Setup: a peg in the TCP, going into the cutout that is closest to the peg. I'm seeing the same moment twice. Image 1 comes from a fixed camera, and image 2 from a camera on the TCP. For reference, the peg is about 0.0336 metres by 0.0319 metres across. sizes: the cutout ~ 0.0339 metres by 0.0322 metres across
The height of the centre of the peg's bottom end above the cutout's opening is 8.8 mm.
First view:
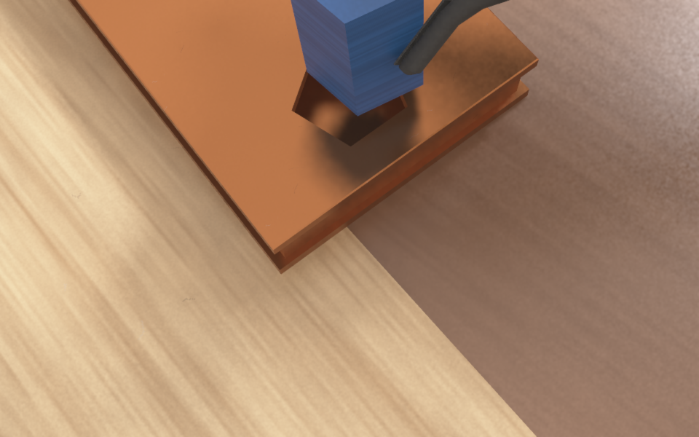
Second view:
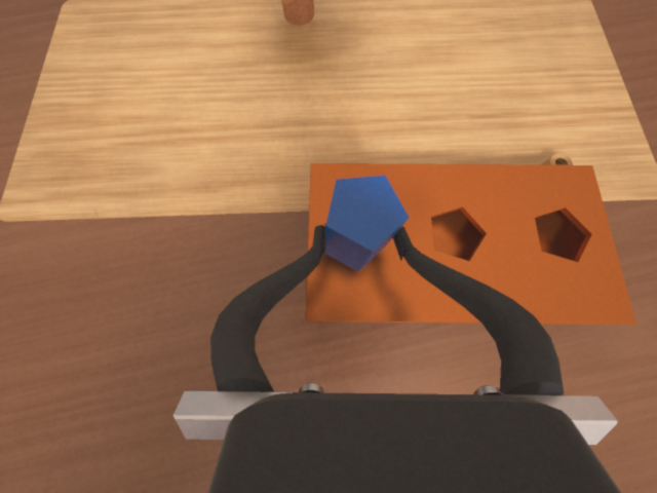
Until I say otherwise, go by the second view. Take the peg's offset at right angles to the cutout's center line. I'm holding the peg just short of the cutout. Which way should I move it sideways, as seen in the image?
Left.
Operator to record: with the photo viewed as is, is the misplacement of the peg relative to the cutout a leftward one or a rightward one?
Rightward
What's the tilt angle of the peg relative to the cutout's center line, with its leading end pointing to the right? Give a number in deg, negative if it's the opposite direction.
-1
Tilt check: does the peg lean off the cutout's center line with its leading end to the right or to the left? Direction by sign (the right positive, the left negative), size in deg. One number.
-1
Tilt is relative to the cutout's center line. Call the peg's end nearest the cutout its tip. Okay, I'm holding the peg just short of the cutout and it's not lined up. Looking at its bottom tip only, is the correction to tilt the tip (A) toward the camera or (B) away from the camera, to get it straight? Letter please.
B
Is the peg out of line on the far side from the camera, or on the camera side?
On the camera side, 7 mm.
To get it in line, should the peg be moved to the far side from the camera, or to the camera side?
To the far side from the camera, 7 mm.
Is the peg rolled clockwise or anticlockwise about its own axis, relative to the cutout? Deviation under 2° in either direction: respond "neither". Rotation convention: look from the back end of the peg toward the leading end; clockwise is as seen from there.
Clockwise
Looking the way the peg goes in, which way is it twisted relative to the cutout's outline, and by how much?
Clockwise, 11°
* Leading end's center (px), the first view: (367,61)
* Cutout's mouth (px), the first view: (349,91)
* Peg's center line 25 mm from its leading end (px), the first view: (362,11)
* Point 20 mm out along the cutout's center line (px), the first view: (347,55)
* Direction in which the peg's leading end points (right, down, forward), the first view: [0.07, 0.36, 0.93]
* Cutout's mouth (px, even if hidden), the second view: (351,232)
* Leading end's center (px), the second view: (353,240)
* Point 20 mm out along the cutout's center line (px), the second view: (354,221)
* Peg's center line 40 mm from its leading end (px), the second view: (363,214)
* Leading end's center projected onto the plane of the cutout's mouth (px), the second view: (352,244)
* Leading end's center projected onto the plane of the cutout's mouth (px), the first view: (368,77)
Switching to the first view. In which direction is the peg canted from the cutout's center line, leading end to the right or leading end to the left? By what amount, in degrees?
Right, 3°
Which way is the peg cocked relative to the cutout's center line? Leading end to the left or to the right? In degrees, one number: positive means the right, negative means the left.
3
